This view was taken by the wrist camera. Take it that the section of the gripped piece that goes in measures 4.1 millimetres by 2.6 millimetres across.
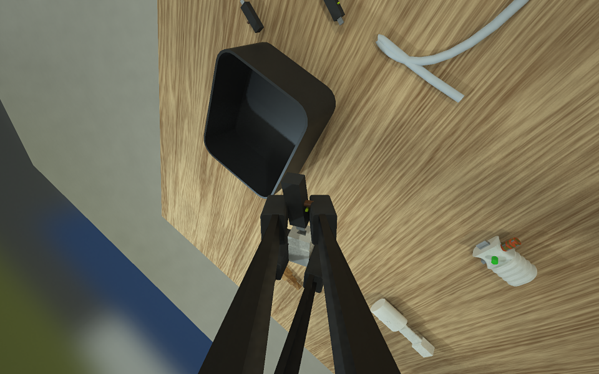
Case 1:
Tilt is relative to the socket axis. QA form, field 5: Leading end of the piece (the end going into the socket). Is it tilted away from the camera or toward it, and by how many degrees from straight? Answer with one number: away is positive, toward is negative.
-3°
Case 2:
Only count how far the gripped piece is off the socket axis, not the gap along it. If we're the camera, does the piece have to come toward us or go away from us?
away from us
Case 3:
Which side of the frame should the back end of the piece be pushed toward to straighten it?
Right
